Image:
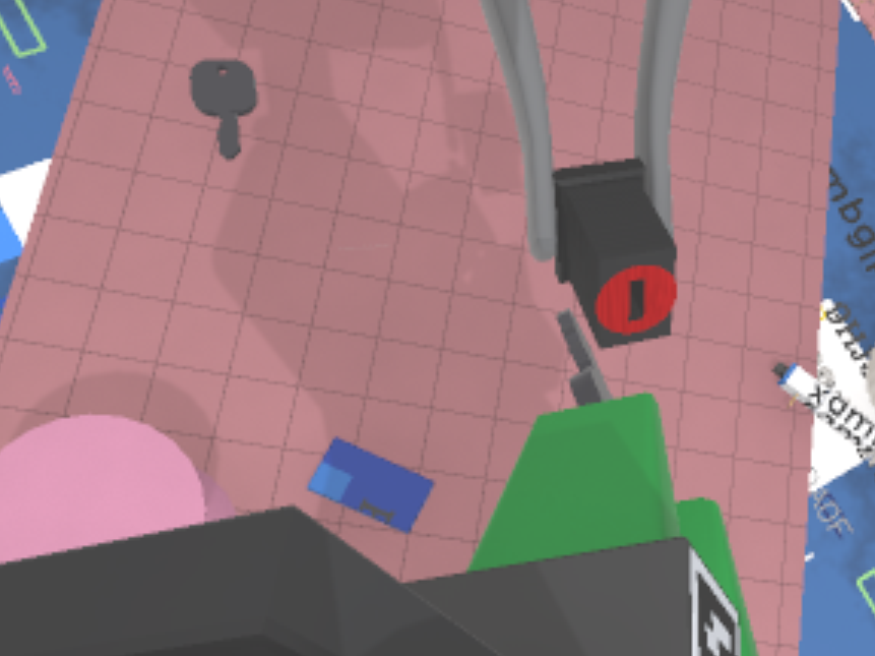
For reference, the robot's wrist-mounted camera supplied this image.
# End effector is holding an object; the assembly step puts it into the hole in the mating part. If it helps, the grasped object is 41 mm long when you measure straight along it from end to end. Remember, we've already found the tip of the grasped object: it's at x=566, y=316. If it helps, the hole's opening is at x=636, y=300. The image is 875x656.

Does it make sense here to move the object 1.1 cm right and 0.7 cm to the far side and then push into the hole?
Not yet. Turn the object 23.4° clockwise, as seen from its back end. Then make that move, and guide it straight in.
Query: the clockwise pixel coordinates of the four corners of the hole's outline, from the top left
x=629, y=281, x=645, y=278, x=643, y=318, x=628, y=321
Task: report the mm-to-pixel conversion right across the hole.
6.2
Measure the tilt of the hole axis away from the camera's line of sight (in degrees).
43.8
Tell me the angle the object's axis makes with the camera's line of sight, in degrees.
42.7
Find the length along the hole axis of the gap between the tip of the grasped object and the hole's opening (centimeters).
0.4
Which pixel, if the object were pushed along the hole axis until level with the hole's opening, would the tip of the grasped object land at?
x=558, y=298
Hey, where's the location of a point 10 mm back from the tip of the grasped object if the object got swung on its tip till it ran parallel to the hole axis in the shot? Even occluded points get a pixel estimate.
x=584, y=360
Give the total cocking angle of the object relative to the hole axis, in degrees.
0.3
